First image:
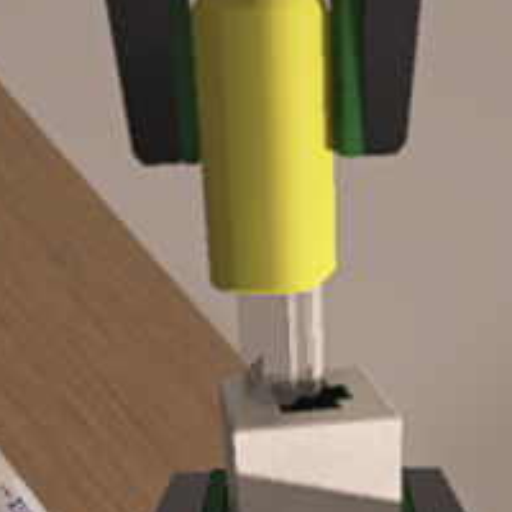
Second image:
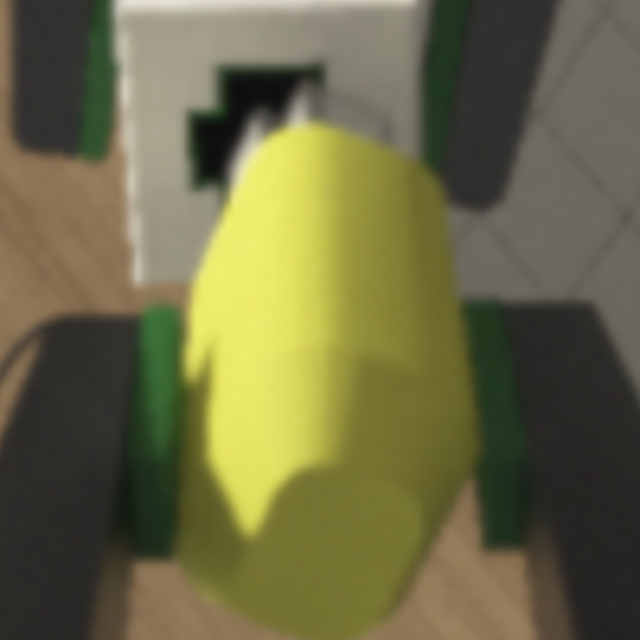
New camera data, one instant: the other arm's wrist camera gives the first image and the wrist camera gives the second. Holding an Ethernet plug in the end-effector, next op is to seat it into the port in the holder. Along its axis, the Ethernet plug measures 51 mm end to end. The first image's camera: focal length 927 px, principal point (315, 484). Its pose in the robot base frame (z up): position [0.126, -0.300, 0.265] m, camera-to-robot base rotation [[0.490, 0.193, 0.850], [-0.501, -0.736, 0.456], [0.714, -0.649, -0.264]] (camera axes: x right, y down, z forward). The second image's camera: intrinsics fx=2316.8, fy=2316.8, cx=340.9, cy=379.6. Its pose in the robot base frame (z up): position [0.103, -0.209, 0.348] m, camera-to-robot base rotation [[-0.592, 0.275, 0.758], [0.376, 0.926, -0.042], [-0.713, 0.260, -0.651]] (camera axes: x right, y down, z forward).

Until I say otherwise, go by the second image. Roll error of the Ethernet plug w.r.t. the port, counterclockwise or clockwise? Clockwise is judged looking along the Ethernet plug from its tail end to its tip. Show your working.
Across its tip, its midline runs from (260, 142) to (372, 184)
Matched to the port, that would run from (255, 164) to (377, 161)
So it's rolled about 24° clockwise
Final answer: Clockwise
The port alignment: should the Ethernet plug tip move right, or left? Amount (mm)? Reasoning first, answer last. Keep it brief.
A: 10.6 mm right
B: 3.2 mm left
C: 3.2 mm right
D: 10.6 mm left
Tip at (316, 163), port at (272, 147)
Gap along the axis ≈ 0.6 mm
Pushed straight in, it lands at (316, 159)
Its miss has a component of 44.2 px right
Scale that way ≈ 13.81 px/mm
Offset = 44.2 / 13.81 = 3.2 mm
Final answer: B
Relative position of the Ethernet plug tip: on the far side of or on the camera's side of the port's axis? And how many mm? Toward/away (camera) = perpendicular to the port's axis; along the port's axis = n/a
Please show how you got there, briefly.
The second image: tip at (316, 163), port at (272, 147)
The first image: tip at (279, 390), port at (304, 395)
Let g be the gap along the axis, d the offset away from the second image's camera, and s the offset to the right in the second image
s ≈ 3.2 mm
In the second image it looks 1.1 mm out along the axis: 0.4 g + 0.92 d - 0.02 s = 1.1
In the first image it looks 0.8 mm out along the axis: 0.95 g + 0.32 d - 0.04 s = 0.8
Solving: g = 0.6 mm, d = 1.0 mm
Final answer: Far side, 1.0 mm
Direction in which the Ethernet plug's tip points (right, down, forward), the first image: [0.03, 0.91, 0.41]
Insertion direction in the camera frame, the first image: [0.03, 0.91, 0.41]
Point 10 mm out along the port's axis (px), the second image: (271, 206)
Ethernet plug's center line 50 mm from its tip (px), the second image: (326, 541)
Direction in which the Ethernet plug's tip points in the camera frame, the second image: [-0.02, -0.49, 0.87]
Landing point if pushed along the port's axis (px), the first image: (279, 395)
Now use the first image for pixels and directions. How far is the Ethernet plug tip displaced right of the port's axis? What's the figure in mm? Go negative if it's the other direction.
-3.3
